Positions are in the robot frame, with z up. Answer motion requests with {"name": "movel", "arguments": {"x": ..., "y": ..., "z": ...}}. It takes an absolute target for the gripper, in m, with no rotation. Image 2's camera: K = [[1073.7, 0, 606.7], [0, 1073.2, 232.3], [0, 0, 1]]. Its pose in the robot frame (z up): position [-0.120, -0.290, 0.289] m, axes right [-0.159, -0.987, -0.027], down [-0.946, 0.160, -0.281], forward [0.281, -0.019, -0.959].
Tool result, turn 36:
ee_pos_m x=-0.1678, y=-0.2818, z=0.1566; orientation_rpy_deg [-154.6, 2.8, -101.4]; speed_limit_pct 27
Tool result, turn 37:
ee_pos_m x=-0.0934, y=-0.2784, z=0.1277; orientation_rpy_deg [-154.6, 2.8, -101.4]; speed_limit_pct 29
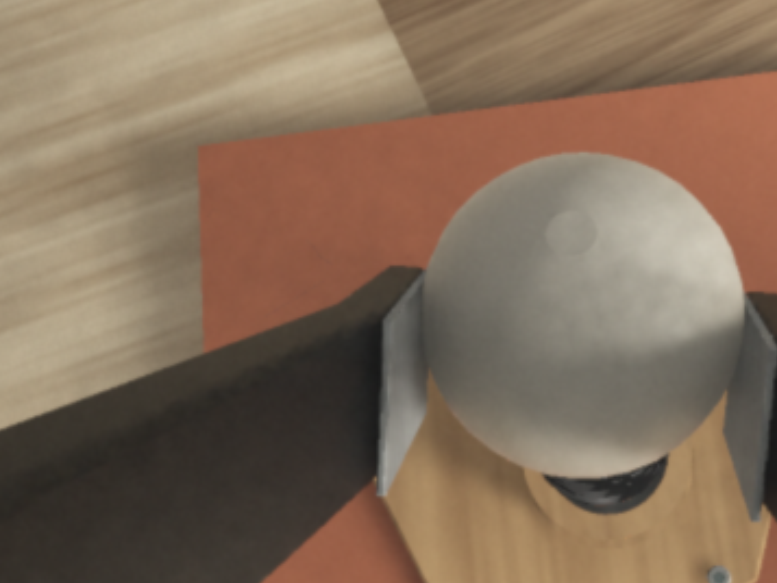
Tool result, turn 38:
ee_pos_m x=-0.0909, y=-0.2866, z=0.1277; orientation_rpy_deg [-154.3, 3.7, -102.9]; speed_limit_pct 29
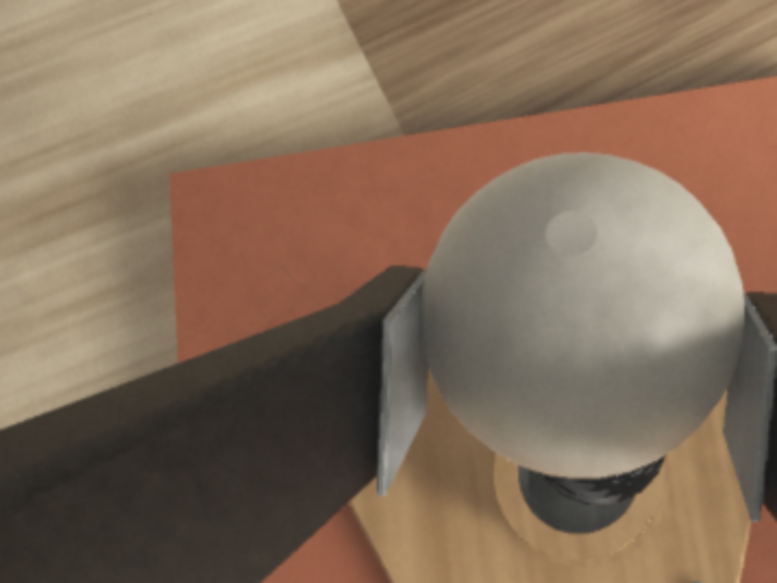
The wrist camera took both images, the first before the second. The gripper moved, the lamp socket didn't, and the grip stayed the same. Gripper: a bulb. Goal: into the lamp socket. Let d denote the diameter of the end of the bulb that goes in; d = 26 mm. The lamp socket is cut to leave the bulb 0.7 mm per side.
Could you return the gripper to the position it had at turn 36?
{"name": "movel", "arguments": {"x": -0.1678, "y": -0.2818, "z": 0.1566}}
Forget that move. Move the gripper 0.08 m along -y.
{"name": "movel", "arguments": {"x": -0.0909, "y": -0.3666, "z": 0.1277}}
